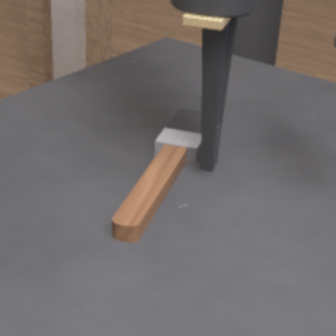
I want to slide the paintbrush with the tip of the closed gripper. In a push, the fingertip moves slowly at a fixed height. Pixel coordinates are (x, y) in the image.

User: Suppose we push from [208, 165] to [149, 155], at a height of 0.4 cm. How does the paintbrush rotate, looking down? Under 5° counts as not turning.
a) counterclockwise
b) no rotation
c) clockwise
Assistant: a
